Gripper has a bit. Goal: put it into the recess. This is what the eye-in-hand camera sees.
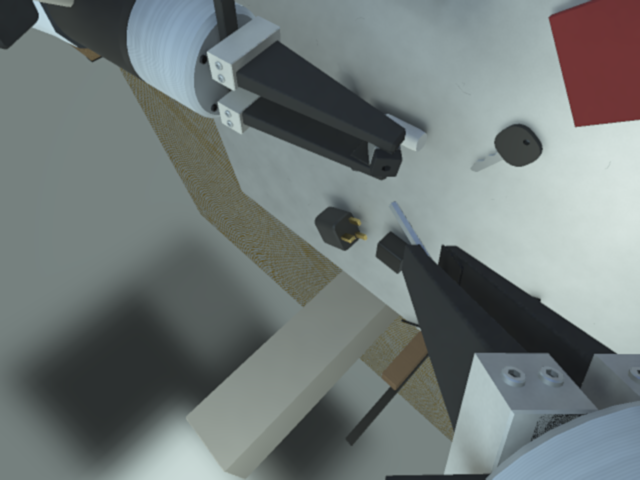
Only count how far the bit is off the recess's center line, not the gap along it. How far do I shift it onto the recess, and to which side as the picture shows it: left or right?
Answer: 1.1 mm to the left
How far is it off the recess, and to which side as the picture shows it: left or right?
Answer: 1.1 mm to the right
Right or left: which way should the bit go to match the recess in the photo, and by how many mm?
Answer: Left, 1.1 mm
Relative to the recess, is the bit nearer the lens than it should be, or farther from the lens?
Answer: Nearer
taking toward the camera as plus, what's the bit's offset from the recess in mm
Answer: +4.0 mm
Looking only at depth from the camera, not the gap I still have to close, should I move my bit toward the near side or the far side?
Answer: Toward the far side.
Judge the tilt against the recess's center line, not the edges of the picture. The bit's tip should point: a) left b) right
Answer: b
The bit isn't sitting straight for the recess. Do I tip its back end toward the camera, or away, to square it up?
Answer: Toward
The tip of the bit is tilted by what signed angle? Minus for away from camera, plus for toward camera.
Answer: +9°
